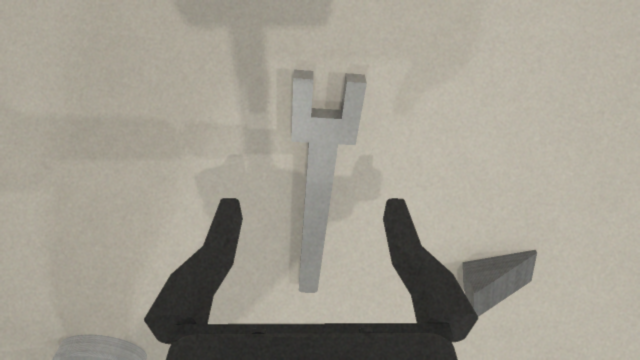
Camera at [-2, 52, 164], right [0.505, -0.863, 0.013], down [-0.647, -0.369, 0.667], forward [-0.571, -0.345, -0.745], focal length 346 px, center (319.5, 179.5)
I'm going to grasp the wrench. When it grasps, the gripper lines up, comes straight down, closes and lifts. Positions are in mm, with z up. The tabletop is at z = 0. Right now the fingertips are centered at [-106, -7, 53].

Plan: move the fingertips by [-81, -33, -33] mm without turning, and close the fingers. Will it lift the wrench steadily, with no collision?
No.
